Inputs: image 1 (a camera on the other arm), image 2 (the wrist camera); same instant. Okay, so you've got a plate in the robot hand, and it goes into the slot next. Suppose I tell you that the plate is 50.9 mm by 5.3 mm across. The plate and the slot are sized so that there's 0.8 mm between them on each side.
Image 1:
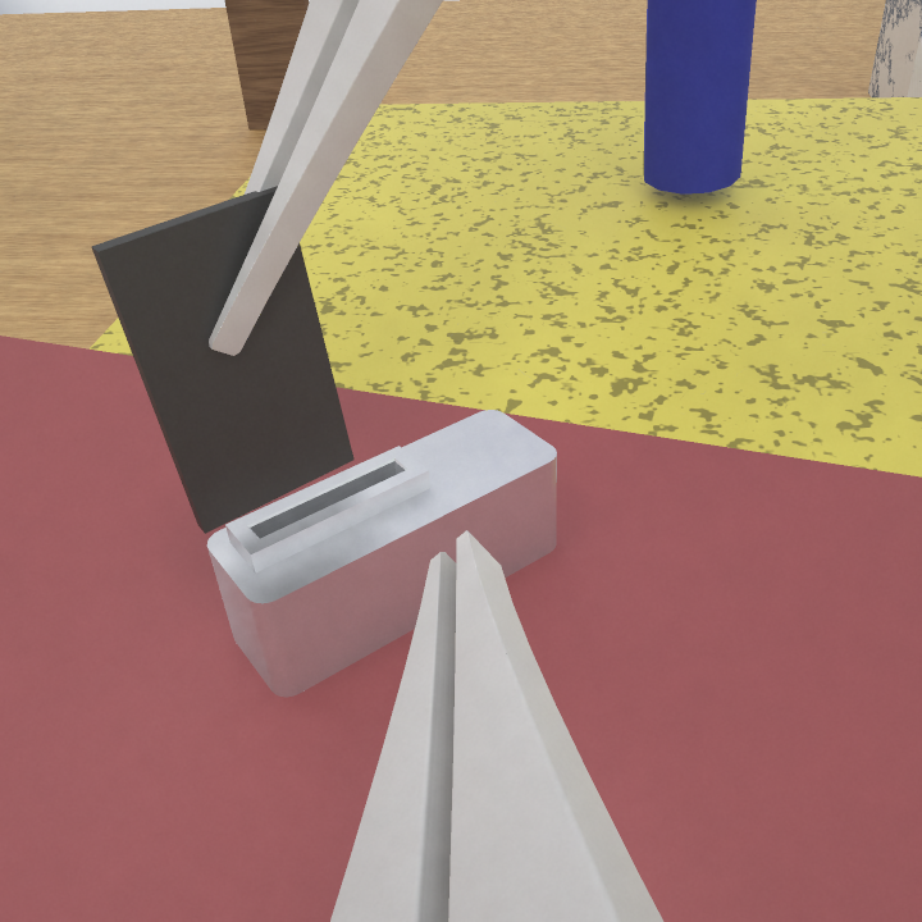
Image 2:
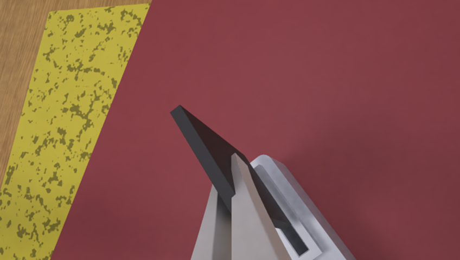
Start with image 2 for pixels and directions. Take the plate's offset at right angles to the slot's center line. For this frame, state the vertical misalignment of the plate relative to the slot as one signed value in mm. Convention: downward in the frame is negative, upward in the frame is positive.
+13.4 mm

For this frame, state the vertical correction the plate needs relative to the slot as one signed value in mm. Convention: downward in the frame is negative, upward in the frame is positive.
-13.4 mm

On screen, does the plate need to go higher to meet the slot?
No

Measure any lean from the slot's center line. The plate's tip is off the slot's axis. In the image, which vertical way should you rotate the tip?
Up

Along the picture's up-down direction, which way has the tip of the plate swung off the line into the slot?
Downward

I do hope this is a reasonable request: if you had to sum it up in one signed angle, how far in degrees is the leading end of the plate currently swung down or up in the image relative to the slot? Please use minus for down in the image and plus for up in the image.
-5.1°

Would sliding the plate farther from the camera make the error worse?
Yes

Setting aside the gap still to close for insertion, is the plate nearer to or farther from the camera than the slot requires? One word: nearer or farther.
farther

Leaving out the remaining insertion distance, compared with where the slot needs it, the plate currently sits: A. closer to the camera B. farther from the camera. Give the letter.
B

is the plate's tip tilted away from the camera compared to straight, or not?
yes

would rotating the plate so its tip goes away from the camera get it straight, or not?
no
